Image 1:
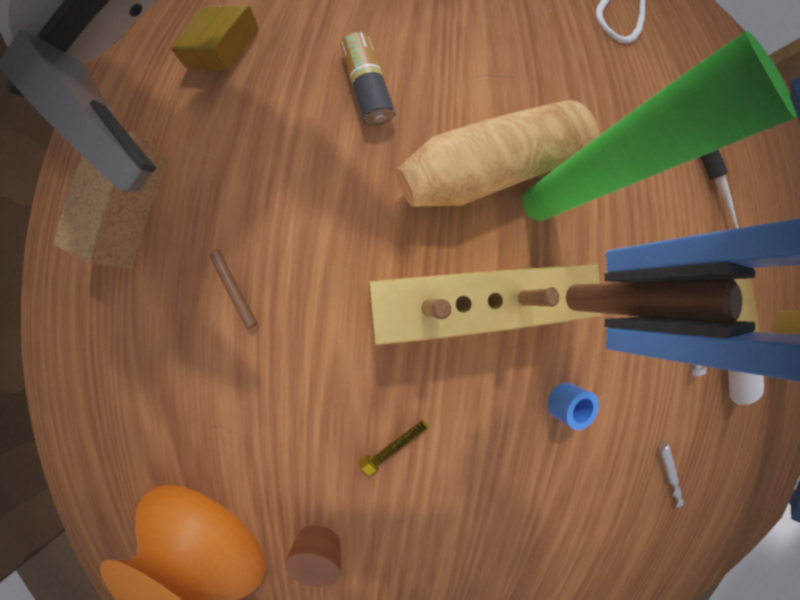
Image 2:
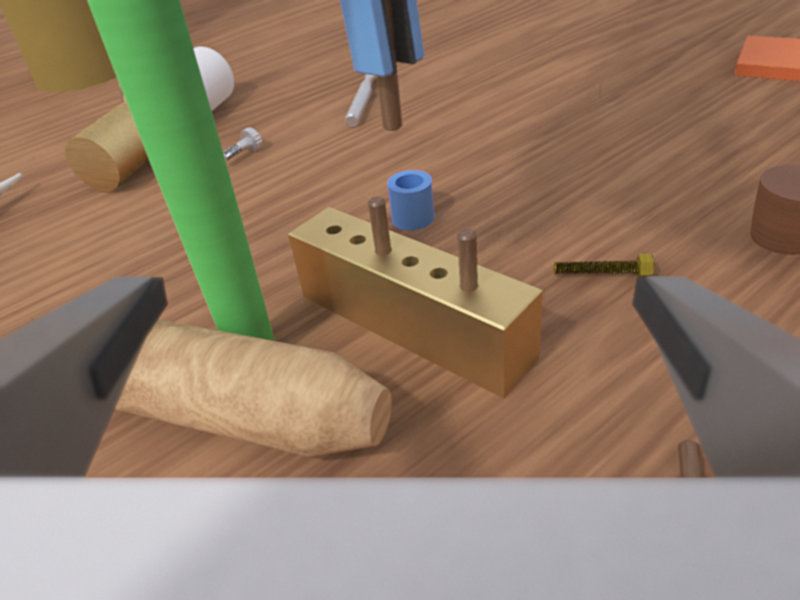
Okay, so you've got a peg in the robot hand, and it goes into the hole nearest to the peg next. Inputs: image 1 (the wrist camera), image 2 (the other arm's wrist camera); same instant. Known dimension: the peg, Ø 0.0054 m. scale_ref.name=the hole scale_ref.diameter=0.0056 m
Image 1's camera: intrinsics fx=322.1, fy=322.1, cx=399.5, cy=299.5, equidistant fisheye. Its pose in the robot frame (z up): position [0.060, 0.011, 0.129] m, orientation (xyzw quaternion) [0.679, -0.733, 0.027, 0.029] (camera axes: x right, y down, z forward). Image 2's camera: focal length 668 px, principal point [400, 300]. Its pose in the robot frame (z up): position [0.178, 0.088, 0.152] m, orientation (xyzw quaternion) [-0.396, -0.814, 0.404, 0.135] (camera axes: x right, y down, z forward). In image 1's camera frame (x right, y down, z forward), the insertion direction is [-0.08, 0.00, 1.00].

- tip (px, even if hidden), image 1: [574, 297]
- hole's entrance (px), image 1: [495, 300]
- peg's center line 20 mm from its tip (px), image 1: [645, 299]
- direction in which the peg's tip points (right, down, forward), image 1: [-0.09, -0.02, 1.00]
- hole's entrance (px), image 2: [410, 261]
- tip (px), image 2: [392, 128]
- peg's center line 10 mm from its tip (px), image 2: [389, 91]
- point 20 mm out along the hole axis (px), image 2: [404, 206]
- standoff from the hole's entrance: 45 mm
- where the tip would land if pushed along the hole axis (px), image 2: [408, 262]
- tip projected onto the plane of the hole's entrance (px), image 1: [495, 298]
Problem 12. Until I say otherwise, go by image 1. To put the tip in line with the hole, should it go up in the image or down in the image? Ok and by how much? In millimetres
1 mm down
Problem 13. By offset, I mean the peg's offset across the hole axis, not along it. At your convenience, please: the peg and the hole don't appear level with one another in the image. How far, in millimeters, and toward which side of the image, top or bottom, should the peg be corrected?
Toward the bottom, 1 mm
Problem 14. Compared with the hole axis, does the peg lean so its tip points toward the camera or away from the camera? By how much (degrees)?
0.6° toward
